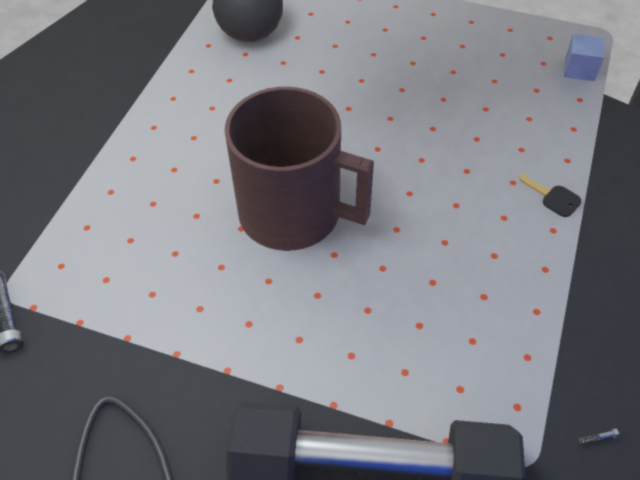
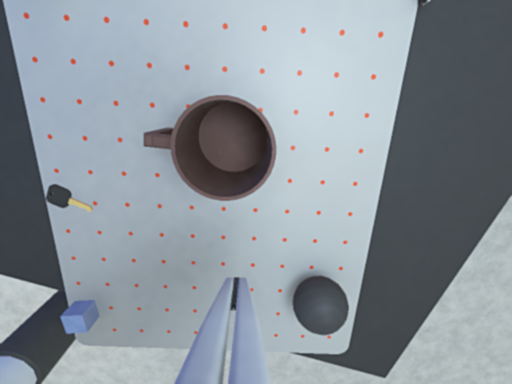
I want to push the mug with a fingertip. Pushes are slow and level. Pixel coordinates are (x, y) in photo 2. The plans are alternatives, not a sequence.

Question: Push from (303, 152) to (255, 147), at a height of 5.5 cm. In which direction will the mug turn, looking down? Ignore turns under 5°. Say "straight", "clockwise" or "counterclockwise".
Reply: straight

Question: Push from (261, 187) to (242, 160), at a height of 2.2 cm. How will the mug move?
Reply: It slides along with almost no turn.

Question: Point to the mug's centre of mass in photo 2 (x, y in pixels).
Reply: (224, 141)

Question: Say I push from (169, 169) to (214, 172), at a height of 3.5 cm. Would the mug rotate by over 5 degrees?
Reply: Yes.

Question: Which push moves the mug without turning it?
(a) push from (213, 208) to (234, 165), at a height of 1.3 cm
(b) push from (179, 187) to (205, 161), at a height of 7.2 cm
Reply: (b)
